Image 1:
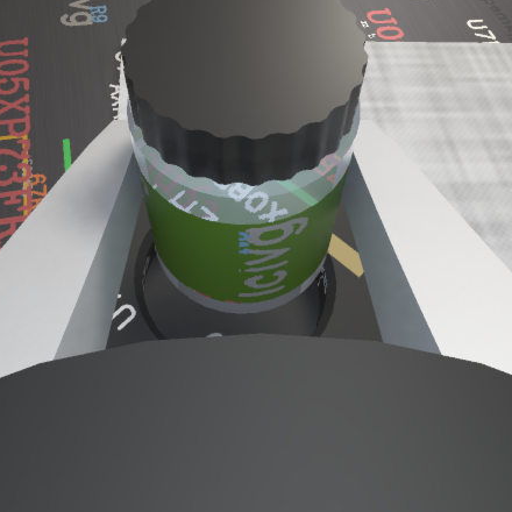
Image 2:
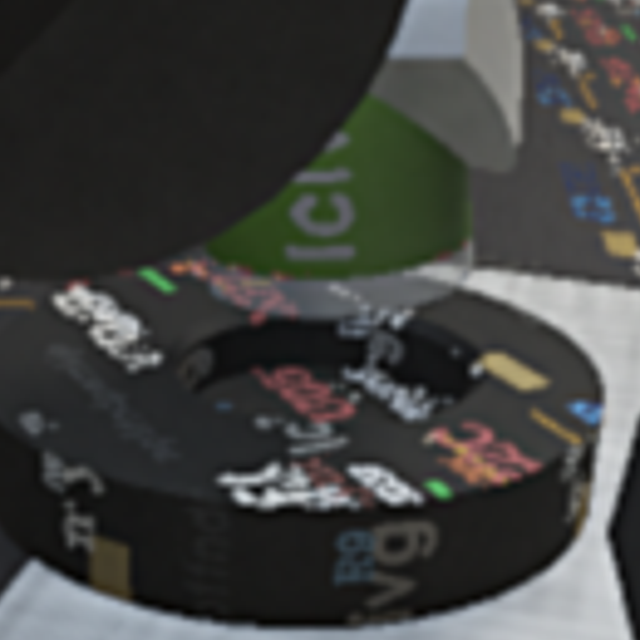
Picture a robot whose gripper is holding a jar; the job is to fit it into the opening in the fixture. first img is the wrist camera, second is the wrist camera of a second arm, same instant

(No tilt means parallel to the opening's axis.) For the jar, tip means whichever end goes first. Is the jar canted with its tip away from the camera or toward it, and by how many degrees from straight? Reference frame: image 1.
Tip away from the camera, 3°
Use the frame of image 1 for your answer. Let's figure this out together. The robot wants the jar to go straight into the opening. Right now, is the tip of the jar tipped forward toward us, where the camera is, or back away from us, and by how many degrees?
Back away from us, 3 degrees.
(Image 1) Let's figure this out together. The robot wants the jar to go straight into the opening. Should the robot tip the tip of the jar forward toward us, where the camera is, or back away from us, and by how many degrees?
Forward toward us, 3 degrees.
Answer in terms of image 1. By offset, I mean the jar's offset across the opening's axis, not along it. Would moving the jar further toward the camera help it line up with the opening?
Yes
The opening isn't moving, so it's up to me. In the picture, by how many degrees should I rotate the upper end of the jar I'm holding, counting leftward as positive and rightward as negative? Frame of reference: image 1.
-5°
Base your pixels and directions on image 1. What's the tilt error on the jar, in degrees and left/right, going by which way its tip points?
5° right
